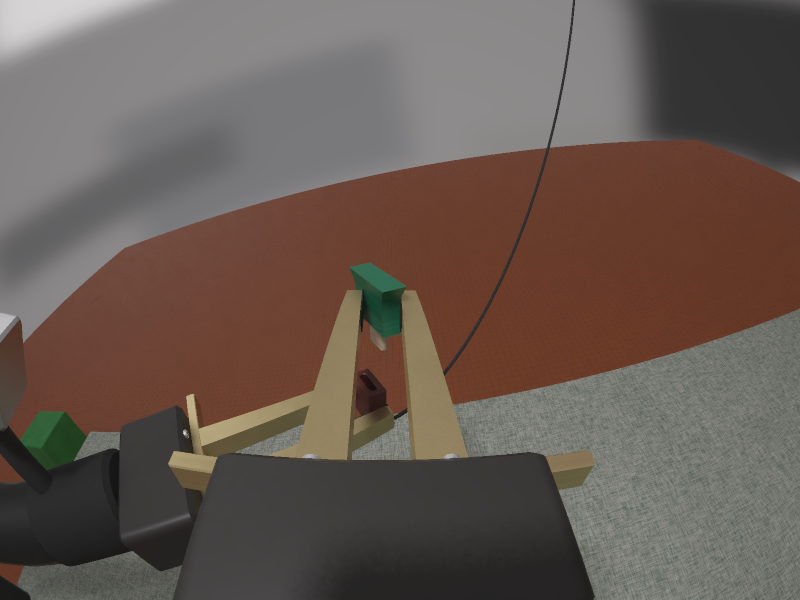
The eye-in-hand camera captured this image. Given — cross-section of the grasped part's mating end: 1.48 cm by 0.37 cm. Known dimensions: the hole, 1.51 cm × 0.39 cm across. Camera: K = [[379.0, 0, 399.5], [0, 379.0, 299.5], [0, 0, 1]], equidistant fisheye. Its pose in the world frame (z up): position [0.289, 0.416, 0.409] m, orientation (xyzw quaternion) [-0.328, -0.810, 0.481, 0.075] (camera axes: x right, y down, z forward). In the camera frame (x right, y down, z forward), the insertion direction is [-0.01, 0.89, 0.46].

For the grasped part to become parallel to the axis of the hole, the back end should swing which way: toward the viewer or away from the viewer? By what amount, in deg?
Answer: toward, 2 degrees
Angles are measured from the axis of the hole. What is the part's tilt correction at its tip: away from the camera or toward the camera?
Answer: The tip needs 2° away from the camera.
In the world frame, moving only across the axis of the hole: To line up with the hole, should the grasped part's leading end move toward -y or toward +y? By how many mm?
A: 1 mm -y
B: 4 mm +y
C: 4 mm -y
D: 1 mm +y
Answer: D
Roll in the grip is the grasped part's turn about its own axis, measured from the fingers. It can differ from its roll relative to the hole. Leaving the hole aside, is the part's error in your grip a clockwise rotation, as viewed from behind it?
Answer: No
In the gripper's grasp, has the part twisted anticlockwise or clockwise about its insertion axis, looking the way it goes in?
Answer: Anticlockwise
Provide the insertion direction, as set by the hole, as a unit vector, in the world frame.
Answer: [0.21, -0.05, -0.98]
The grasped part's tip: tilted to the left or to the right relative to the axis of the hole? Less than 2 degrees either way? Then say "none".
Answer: none
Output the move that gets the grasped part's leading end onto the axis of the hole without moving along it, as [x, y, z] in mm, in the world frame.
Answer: [8.2, 1.4, 1.7]
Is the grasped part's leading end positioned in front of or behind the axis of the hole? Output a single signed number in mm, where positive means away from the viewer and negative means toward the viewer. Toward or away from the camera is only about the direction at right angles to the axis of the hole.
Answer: 6
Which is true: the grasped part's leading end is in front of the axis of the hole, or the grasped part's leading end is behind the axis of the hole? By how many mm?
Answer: behind, 6 mm
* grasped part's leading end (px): x=378, y=344
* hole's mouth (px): x=368, y=381
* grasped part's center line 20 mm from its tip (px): x=377, y=309
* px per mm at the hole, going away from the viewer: 1.2
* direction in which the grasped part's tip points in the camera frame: [0.01, 0.91, 0.42]
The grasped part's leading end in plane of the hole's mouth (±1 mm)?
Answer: no
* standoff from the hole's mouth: 20 mm
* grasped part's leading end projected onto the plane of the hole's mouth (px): x=379, y=374
